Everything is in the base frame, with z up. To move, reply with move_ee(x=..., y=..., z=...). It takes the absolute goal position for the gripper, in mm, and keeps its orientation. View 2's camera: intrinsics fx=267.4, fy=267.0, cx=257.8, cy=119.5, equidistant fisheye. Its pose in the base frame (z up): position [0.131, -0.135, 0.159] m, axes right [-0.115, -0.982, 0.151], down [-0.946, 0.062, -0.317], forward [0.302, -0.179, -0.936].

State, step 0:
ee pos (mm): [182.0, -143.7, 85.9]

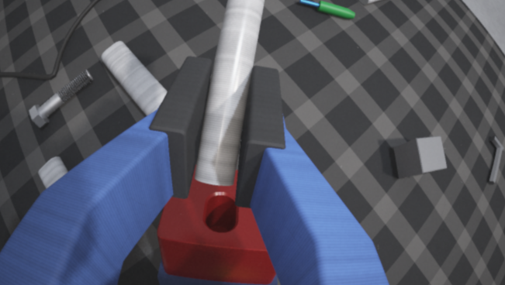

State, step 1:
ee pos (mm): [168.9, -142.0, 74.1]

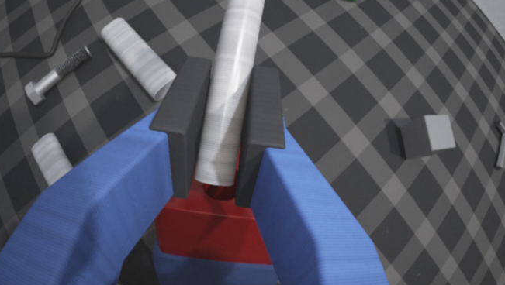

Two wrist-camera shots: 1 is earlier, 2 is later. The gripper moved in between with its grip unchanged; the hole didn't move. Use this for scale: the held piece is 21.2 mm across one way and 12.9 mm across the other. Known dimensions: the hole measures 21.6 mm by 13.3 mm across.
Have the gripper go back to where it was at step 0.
move_ee(x=182.0, y=-143.7, z=85.9)
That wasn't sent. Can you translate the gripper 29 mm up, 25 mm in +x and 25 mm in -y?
move_ee(x=193.9, y=-167.0, z=103.1)
